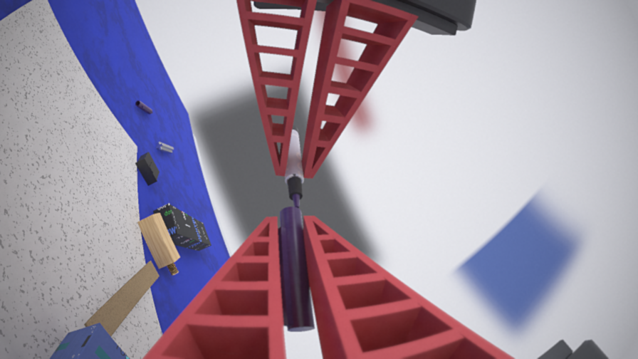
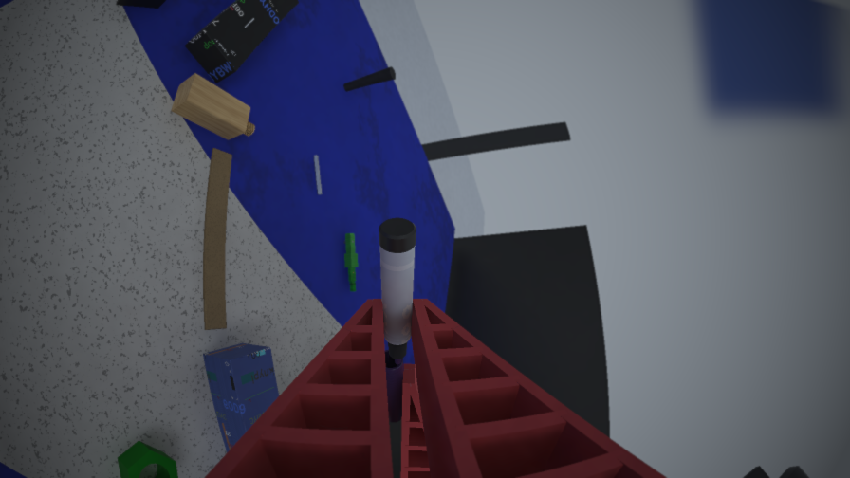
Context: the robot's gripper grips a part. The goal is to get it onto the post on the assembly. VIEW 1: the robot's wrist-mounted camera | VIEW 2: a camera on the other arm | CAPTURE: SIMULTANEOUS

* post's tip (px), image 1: x=296, y=207
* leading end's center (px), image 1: x=290, y=212
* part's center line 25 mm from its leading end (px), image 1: x=294, y=263
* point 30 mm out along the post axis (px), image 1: x=302, y=268
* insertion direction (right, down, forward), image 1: [-0.13, -0.70, 0.70]
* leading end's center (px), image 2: x=390, y=359
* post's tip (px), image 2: x=397, y=362
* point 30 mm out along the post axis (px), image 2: x=398, y=399
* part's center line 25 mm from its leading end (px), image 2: x=392, y=389
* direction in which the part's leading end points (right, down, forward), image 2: [0.05, -0.80, -0.59]
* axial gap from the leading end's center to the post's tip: 1.3 mm
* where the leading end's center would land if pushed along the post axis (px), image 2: x=390, y=357
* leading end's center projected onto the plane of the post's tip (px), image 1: x=290, y=210

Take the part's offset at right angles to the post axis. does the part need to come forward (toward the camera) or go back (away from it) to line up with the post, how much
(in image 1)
forward, 1.8 mm

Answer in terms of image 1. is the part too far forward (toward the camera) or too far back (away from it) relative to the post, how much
too far back, 1.8 mm

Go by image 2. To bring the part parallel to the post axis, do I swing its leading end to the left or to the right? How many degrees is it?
0°
